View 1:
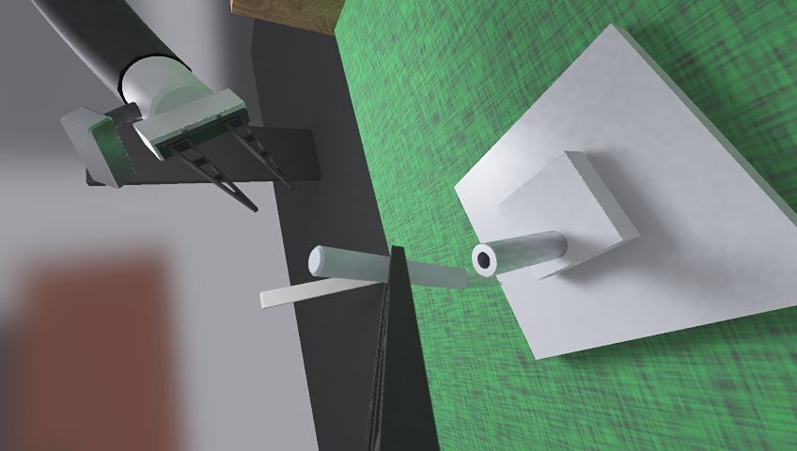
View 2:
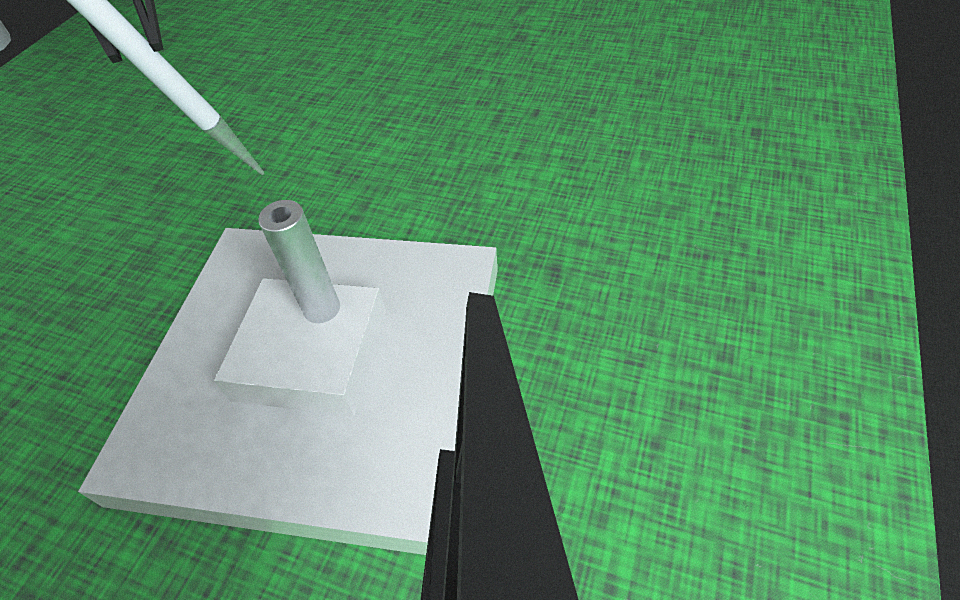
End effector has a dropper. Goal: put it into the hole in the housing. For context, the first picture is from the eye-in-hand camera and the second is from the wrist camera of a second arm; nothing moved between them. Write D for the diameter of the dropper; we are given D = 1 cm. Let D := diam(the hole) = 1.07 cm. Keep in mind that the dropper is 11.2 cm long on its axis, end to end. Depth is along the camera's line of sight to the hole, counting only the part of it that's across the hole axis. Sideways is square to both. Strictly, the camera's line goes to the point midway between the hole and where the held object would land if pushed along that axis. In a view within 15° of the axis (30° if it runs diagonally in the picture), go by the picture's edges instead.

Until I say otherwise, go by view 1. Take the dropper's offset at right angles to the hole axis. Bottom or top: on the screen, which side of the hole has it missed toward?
bottom
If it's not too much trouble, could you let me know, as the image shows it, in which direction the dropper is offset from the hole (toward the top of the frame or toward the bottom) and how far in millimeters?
Toward the bottom of the frame, 15.4 mm
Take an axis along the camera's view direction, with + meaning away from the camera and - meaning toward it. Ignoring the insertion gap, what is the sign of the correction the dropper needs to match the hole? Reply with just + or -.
+
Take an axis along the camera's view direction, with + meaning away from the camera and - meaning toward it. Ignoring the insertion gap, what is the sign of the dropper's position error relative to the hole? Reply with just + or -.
-
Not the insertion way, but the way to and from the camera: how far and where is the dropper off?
16.1 mm too close to the camera
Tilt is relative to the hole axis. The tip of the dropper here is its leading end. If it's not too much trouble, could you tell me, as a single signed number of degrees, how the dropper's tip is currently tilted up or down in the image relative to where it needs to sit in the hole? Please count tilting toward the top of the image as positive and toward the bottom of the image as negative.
-13.1°
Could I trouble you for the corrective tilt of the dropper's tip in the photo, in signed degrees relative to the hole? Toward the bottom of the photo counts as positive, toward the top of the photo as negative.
-13.1°
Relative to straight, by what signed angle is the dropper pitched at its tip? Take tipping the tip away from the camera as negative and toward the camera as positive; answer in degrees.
-13.3°
